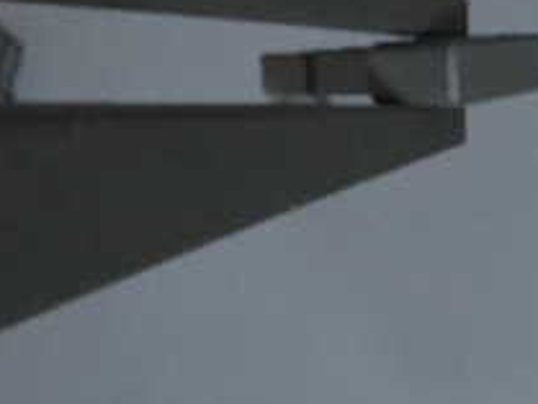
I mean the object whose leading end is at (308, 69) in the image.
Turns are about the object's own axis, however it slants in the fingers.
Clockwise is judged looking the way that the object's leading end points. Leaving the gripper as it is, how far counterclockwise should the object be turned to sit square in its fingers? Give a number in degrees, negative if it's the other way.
-5.9

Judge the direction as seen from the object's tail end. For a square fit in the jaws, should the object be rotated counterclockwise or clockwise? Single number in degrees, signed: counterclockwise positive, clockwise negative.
-5.9

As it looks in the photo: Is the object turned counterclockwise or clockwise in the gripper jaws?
counterclockwise

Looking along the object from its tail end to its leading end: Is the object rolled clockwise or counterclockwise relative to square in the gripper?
counterclockwise
